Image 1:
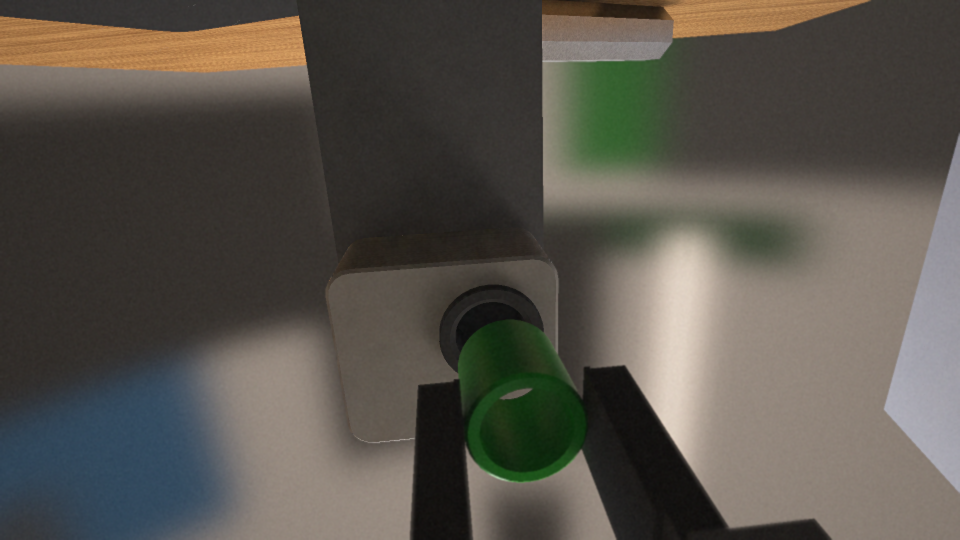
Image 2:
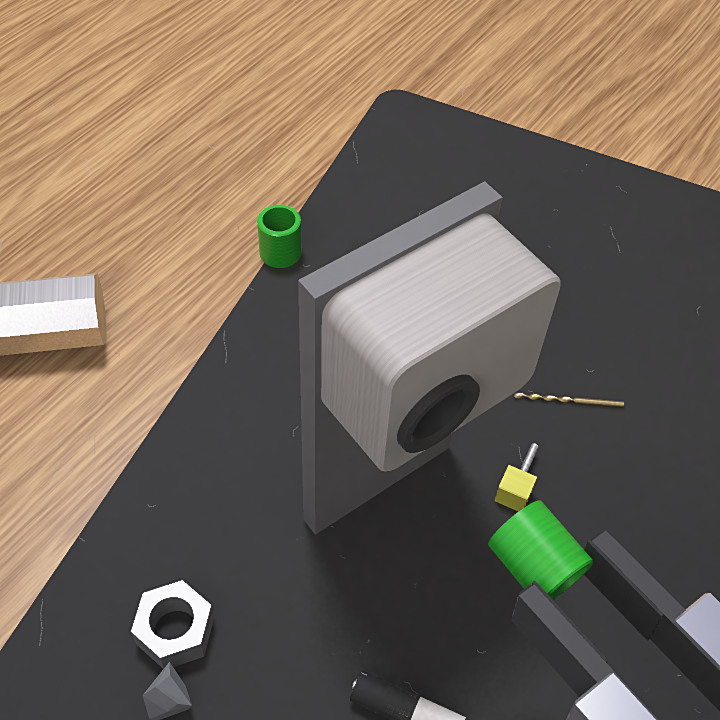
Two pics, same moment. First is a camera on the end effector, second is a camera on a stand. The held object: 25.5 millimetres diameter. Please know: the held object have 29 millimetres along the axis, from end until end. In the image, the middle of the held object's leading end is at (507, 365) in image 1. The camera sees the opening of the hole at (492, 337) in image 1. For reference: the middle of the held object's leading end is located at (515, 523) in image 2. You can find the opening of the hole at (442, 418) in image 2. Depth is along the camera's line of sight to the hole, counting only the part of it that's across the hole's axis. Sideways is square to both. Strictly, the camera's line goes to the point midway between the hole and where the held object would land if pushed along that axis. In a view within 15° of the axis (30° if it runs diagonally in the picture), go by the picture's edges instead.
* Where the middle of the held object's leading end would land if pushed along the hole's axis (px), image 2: (439, 438)
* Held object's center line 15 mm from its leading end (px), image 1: (516, 396)

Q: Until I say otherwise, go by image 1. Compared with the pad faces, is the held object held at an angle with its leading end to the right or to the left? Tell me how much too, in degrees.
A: 0°
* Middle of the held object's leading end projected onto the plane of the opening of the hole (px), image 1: (489, 298)
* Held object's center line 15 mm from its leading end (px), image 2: (541, 555)
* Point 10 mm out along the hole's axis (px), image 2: (459, 436)

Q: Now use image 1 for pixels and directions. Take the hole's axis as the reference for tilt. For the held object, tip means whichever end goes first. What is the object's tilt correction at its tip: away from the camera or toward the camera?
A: The tip needs 4° toward the camera.

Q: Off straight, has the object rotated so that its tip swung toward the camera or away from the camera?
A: Away from the camera

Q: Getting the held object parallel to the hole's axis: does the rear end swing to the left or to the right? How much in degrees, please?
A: Left, 1°

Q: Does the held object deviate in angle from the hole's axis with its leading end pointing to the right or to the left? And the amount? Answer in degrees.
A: Left, 1°
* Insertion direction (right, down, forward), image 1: [-0.09, -0.33, 0.94]

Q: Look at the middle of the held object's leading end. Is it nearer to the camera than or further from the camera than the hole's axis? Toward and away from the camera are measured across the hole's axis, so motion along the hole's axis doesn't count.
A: Nearer

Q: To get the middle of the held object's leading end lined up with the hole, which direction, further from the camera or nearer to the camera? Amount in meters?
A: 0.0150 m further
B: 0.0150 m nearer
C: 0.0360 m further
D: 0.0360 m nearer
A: A

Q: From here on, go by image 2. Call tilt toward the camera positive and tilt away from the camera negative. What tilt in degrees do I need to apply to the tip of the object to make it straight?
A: -3°

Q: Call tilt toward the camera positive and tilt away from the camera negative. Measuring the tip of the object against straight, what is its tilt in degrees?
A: +3°

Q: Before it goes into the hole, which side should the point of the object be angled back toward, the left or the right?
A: It should be angled back toward the left.
